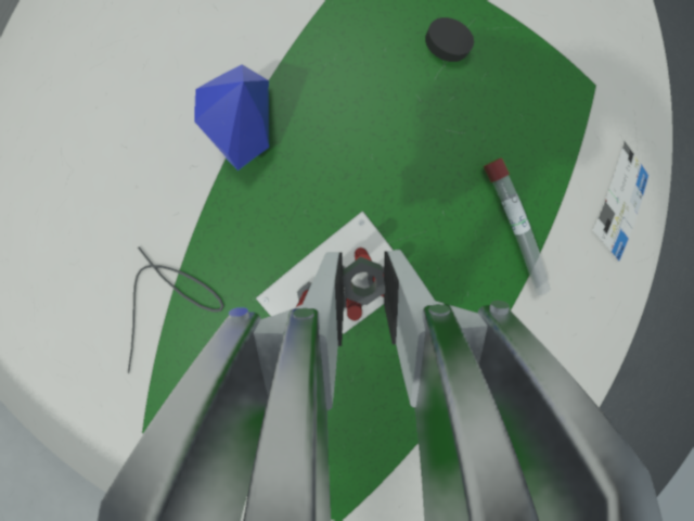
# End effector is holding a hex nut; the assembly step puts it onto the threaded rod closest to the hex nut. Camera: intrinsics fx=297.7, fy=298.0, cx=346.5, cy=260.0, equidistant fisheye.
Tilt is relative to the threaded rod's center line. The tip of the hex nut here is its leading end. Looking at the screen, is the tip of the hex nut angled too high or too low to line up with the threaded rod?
Too high

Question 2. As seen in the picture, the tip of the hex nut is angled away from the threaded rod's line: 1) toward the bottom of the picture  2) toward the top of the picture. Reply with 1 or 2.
2

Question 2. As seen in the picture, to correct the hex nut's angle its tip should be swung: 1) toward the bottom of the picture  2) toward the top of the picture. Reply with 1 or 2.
1

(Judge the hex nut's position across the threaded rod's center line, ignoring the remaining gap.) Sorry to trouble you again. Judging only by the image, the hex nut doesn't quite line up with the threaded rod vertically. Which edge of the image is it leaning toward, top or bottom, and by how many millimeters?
Top, 1.1 mm

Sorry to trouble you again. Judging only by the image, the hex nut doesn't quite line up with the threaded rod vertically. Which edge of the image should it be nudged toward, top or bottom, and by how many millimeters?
Bottom, 1.1 mm

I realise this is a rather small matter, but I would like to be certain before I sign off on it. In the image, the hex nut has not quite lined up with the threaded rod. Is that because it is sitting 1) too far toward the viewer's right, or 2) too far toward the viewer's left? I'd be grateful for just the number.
2

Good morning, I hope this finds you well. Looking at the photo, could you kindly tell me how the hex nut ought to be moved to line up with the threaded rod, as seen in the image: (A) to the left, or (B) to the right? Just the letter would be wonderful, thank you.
B
